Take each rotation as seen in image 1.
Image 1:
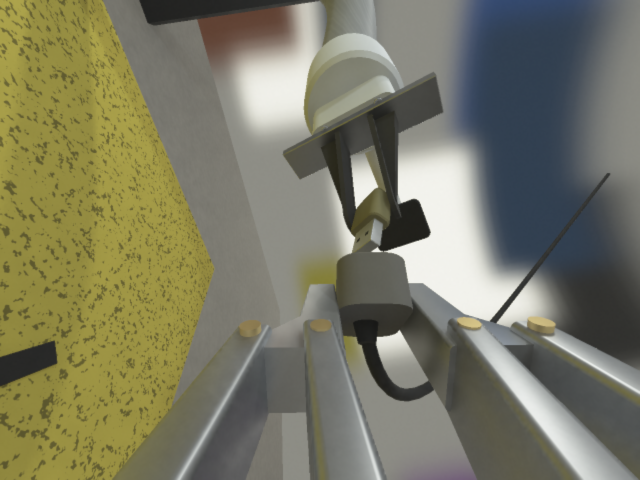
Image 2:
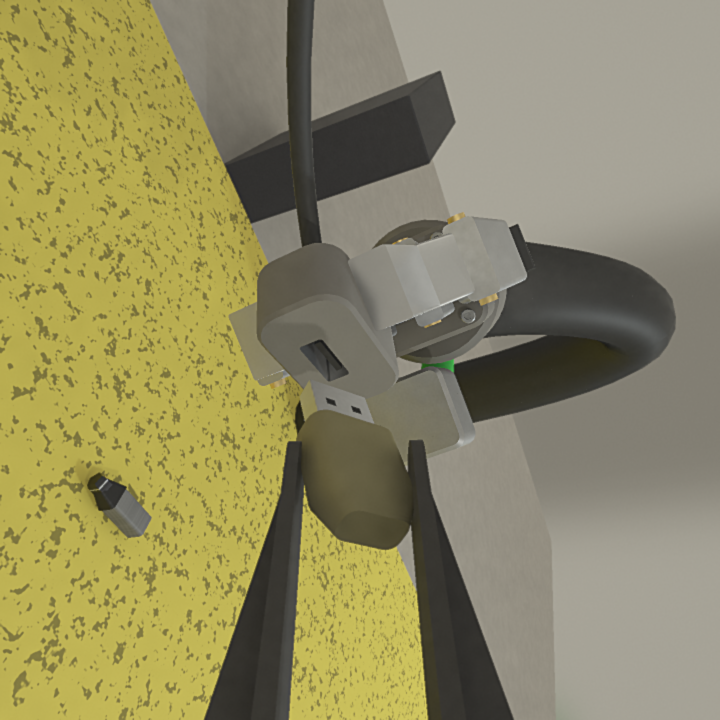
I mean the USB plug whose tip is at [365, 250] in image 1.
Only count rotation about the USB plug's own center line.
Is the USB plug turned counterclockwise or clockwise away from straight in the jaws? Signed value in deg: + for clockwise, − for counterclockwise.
-30

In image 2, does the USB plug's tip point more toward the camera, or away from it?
Away
